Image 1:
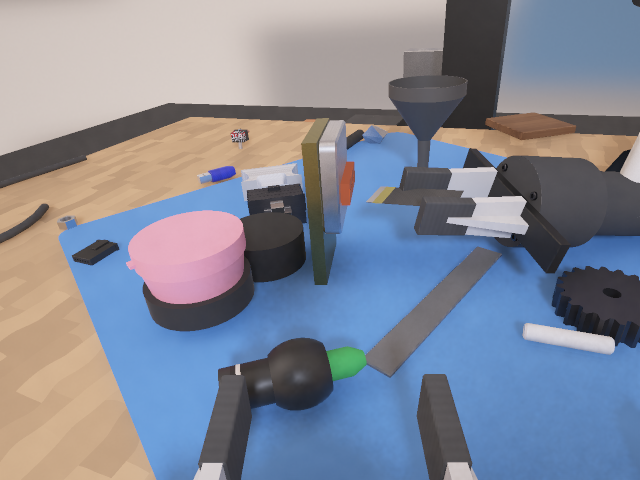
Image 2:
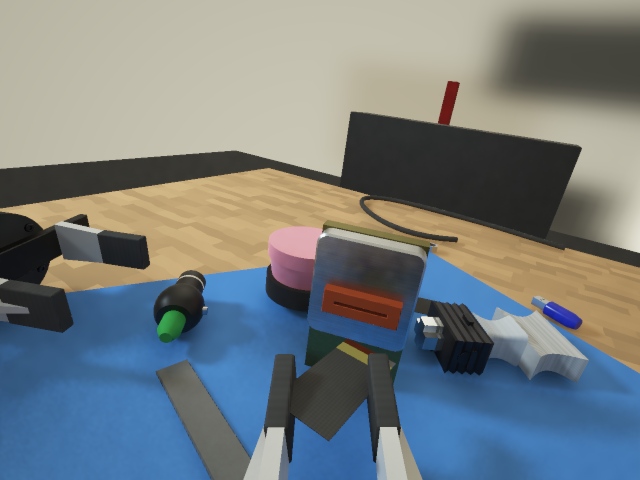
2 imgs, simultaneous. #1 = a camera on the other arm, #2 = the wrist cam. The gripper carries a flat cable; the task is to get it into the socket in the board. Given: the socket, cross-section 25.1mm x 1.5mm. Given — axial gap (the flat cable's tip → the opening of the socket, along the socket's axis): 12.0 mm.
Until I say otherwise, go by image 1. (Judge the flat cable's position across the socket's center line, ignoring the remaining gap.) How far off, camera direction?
13 mm too far from the camera.
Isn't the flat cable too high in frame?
No
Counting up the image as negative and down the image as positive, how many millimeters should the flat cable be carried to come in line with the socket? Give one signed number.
-7 mm
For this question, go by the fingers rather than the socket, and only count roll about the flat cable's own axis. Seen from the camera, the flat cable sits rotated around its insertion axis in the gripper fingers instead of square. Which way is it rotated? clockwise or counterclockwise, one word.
clockwise
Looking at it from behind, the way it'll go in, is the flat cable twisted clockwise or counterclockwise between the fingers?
clockwise
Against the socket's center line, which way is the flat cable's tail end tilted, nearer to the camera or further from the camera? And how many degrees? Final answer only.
nearer, 20 deg
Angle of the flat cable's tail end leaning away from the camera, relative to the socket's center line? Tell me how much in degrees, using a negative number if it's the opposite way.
-20
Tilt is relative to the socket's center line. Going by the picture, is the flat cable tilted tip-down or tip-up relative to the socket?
tip-up
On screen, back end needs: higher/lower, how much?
Higher, 3°
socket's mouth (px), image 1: [352, 182]
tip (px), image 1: [373, 194]
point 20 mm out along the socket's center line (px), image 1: [386, 182]
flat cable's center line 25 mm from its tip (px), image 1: [413, 196]
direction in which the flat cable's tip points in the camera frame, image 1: [-0.88, -0.11, 0.47]
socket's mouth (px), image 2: [360, 309]
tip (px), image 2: [370, 350]
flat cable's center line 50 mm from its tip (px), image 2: [300, 416]
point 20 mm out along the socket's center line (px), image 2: [351, 334]
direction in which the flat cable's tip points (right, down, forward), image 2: [0.56, -0.18, 0.81]
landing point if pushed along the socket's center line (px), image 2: [374, 334]
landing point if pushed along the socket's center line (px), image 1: [354, 194]
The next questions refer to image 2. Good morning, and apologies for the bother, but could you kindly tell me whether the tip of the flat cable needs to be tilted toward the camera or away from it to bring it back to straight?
Toward
